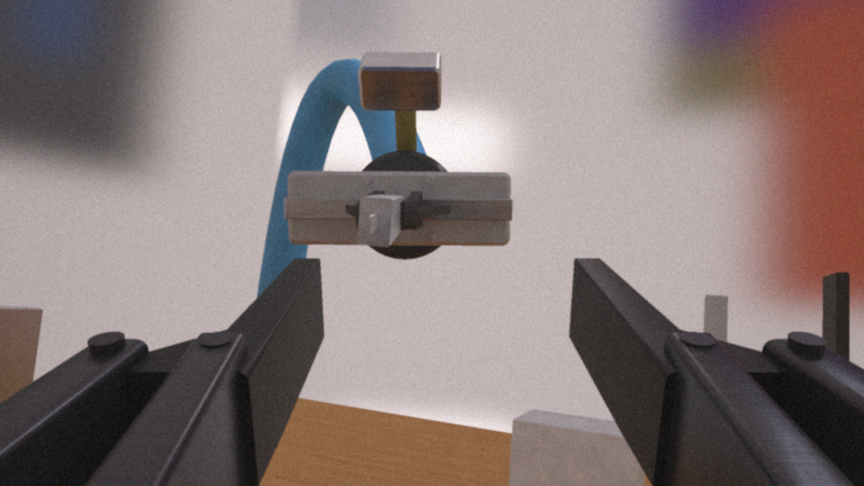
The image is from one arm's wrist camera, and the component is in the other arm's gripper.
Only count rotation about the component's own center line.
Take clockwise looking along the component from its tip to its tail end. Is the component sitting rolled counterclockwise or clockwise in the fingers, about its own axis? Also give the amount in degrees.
Clockwise, 4°
